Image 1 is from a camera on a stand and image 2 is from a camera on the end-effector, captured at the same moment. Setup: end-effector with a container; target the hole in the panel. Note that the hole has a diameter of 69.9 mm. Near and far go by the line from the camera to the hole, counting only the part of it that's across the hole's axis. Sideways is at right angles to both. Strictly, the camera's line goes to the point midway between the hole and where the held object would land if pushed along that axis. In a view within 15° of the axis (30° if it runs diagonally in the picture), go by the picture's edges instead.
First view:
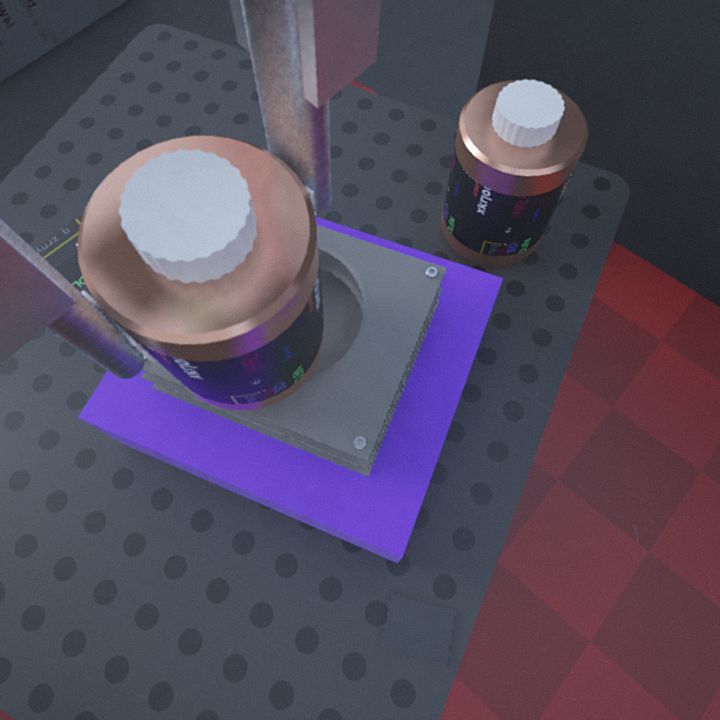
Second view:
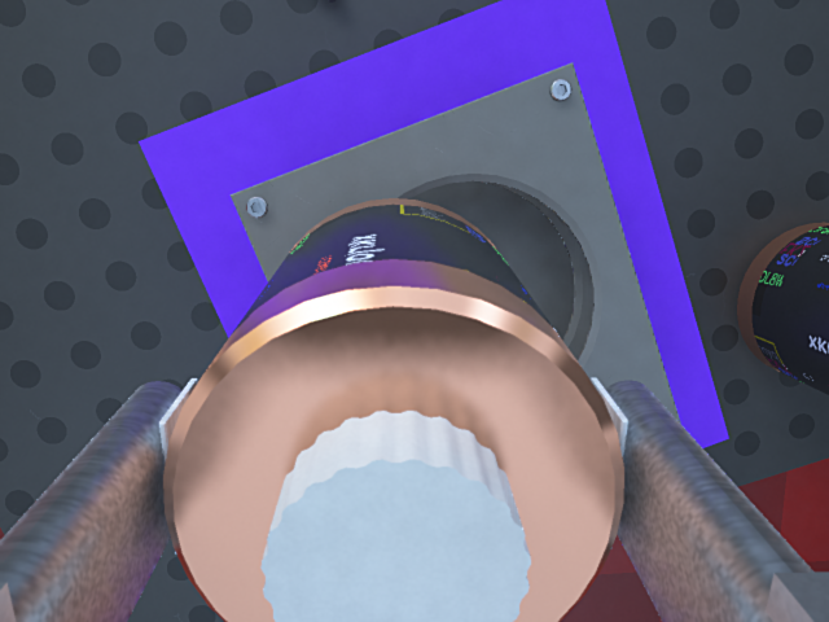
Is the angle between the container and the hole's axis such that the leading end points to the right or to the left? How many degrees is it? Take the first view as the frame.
Left, 1 degree
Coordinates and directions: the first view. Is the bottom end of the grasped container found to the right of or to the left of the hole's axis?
Left
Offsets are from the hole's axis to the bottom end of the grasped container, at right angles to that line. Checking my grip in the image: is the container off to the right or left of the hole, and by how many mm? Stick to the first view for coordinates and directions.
Left, 19.2 mm
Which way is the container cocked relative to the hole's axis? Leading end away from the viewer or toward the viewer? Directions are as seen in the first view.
Away
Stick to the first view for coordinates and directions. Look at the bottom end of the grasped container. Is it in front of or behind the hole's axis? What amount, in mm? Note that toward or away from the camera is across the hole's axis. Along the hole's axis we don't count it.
In front, 10.0 mm
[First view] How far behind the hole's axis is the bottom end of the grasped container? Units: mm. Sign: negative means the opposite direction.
-10.0
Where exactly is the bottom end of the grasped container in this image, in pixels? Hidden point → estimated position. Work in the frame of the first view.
[247, 335]
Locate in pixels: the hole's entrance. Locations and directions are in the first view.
[284, 308]
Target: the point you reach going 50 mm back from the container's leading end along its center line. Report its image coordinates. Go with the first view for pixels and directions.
[222, 283]
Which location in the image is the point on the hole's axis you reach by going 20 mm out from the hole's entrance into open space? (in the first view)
[277, 284]
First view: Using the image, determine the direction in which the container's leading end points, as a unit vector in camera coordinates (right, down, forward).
[-0.04, 0.30, 0.95]
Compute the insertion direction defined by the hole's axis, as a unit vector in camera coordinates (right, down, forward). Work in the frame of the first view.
[0.02, 0.39, 0.92]
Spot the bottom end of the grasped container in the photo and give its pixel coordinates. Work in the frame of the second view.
[395, 320]
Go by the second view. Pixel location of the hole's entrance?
[472, 309]
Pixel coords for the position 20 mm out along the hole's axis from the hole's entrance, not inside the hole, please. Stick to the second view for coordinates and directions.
[484, 325]
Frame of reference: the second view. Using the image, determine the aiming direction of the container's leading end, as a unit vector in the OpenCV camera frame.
[-0.03, -0.31, 0.95]
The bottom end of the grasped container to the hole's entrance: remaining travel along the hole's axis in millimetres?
7.3 mm
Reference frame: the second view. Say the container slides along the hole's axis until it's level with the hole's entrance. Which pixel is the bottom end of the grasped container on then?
[394, 315]
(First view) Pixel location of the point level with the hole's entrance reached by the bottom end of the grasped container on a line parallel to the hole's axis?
[250, 342]
